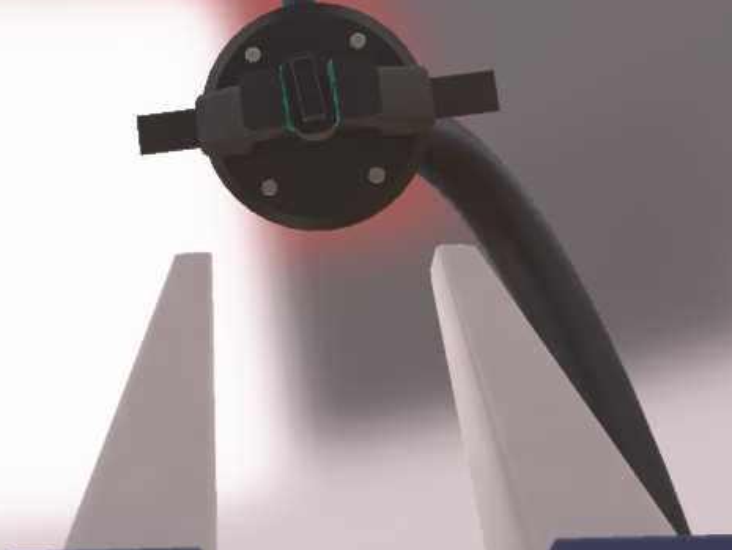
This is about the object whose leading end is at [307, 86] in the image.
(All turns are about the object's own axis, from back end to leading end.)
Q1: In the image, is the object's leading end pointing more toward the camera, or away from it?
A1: Toward

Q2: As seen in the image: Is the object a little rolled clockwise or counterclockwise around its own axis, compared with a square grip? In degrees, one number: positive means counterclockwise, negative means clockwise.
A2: +5
